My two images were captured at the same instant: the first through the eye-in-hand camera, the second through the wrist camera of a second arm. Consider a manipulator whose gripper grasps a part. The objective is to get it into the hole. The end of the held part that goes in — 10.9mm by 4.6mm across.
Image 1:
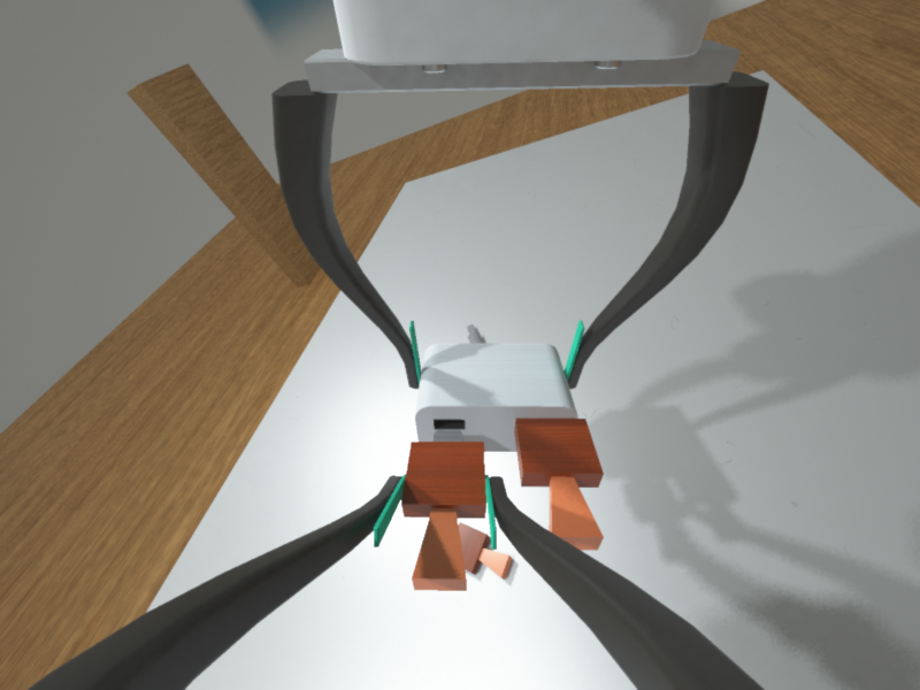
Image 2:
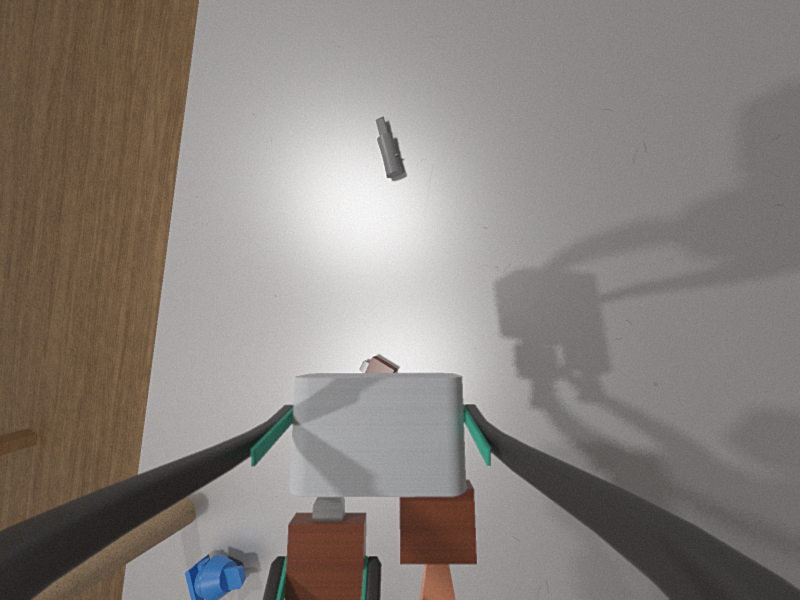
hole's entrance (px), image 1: x=449, y=424
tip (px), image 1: x=448, y=433
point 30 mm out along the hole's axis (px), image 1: x=445, y=495
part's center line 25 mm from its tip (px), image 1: x=445, y=493
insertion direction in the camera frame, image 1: [0.02, -0.60, 0.80]
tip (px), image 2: x=329, y=497
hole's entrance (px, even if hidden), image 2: x=329, y=484
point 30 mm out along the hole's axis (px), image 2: x=327, y=575
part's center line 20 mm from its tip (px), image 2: x=327, y=557
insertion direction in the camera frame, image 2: [0.00, -0.99, 0.17]
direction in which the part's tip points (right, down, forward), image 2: [0.00, -0.99, 0.17]
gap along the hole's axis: 5 mm
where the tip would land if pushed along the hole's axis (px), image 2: x=329, y=484
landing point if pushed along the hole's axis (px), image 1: x=449, y=424
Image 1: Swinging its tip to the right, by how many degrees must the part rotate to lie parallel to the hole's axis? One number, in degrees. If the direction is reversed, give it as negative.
0.0
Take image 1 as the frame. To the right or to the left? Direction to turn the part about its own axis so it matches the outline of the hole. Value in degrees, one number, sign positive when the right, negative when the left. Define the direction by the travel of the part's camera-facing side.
0.0
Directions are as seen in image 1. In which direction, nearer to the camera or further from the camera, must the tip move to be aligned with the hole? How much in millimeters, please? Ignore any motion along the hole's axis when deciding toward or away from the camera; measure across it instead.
0 mm
